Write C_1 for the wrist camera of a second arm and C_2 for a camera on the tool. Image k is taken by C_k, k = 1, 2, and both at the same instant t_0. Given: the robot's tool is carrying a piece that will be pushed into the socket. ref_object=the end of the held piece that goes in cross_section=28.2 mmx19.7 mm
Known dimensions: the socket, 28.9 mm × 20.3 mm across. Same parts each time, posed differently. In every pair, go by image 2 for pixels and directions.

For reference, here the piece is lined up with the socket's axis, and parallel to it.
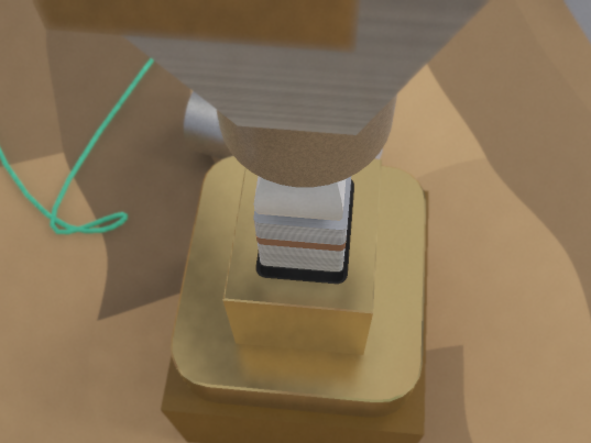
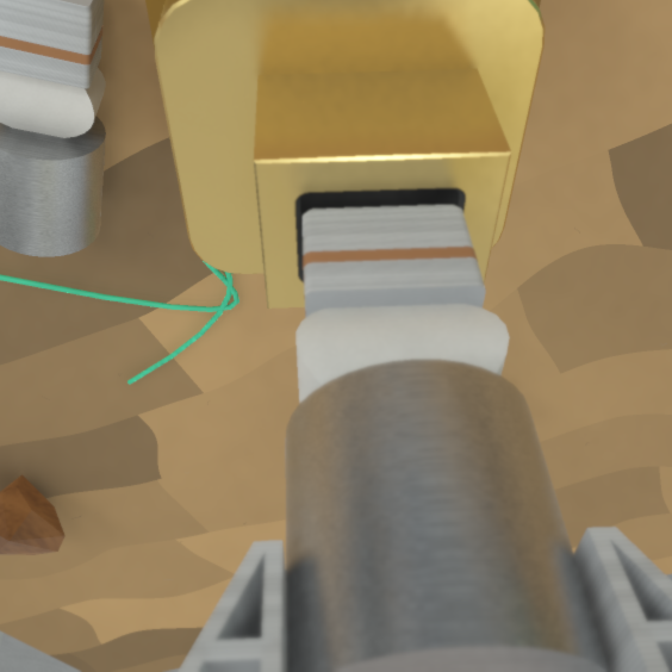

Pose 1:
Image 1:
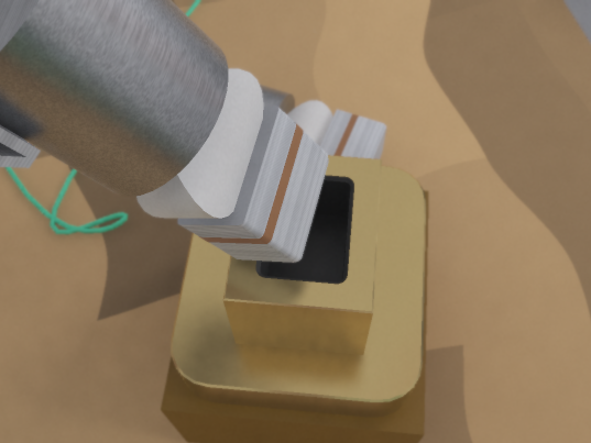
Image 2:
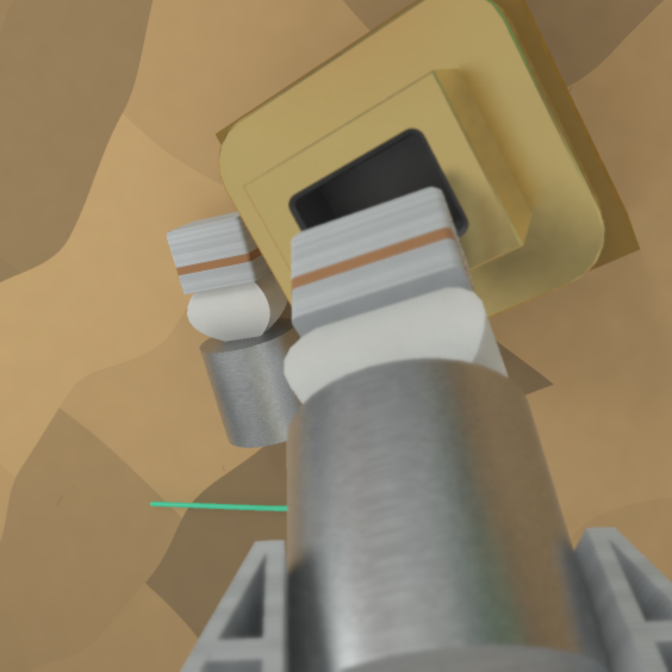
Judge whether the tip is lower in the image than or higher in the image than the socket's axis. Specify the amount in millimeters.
4.6 mm lower
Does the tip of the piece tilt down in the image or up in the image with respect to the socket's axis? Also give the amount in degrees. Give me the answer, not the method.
26° up
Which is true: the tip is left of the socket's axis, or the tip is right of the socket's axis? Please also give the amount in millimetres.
2.8 mm right
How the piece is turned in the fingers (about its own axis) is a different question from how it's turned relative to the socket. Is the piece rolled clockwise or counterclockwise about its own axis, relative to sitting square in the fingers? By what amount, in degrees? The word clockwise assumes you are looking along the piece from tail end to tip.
22° counterclockwise
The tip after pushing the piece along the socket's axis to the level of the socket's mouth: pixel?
[388, 239]

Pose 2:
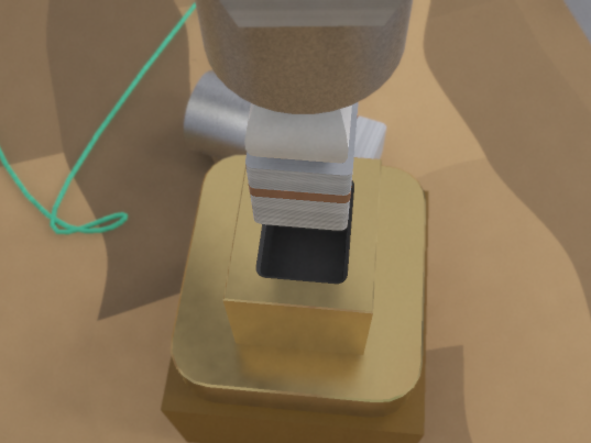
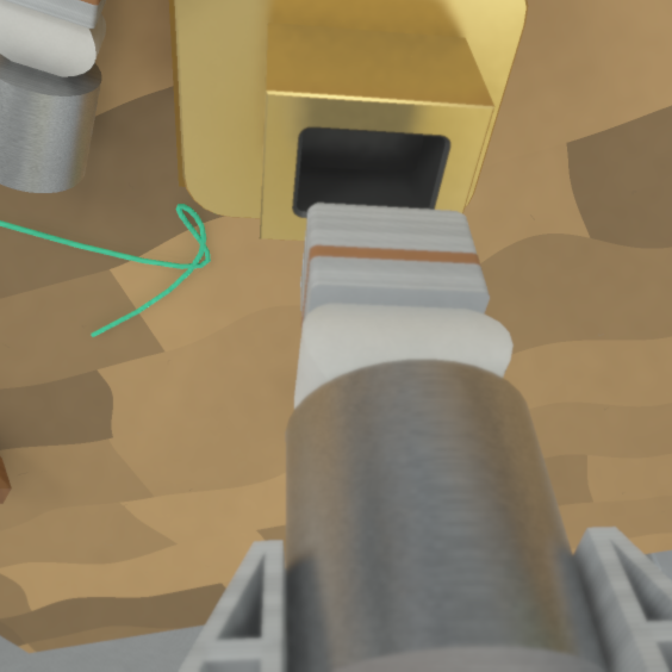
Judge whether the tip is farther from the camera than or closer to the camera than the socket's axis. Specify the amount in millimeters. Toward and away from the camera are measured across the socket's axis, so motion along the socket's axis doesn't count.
0.0 mm
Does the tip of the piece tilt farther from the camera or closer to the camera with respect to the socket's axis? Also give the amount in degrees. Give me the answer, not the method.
0°
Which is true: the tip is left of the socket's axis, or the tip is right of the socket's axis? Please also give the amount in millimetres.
0.0 mm
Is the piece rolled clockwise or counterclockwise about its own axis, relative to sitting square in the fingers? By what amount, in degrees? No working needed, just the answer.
6° clockwise
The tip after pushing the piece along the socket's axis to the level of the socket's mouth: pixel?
[368, 178]

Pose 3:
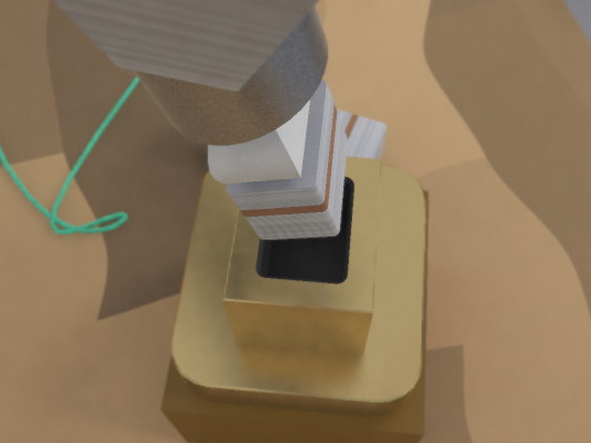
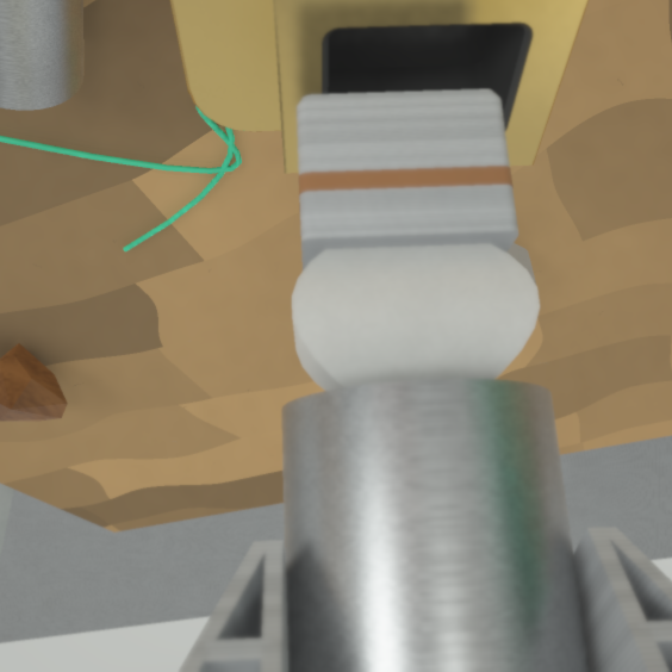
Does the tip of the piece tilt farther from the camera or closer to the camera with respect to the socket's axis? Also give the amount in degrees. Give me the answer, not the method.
16° closer
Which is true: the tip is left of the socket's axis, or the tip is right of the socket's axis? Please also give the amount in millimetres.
5.3 mm left
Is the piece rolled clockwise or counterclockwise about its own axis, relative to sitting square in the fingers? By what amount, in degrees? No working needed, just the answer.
0°
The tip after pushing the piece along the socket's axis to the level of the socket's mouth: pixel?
[386, 93]
